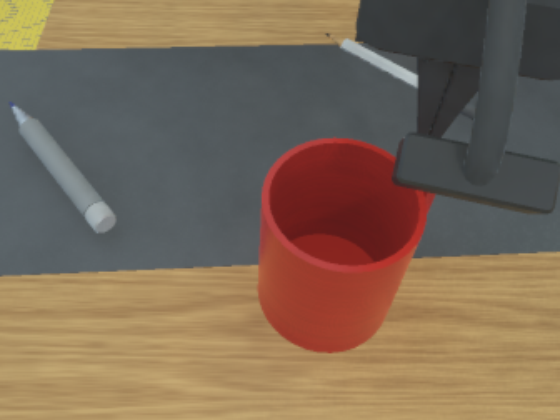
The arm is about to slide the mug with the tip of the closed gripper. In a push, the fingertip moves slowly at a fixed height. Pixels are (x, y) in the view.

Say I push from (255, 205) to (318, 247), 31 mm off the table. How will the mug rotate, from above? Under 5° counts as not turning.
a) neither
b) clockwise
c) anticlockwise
a

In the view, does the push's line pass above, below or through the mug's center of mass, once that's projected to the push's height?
Through it

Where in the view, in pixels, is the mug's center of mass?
(339, 250)

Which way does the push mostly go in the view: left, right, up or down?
right
